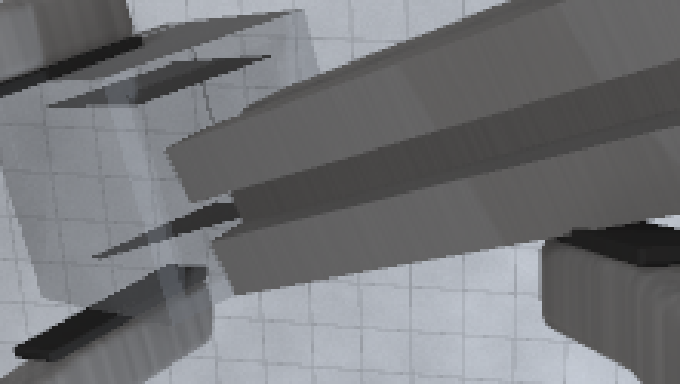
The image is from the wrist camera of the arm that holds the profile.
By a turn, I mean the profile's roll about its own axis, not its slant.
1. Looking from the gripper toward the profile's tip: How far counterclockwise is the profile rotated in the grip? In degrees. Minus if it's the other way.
21

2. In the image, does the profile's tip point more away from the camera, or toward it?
Away
